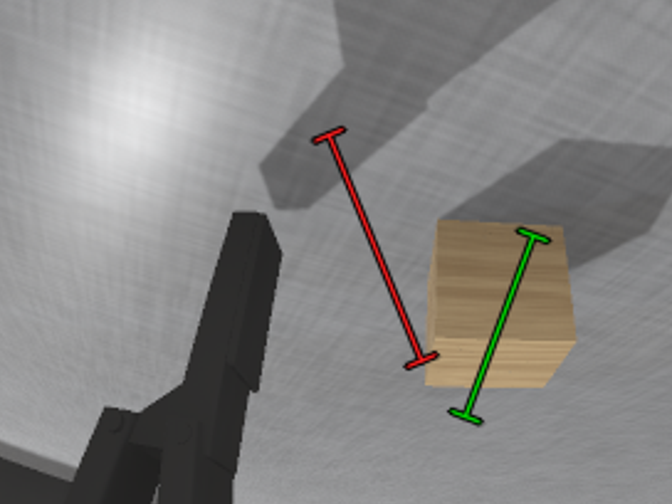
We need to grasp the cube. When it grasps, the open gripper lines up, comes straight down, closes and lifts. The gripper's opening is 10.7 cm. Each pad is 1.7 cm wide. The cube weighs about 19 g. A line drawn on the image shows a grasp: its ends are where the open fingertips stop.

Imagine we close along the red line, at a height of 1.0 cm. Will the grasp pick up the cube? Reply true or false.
false
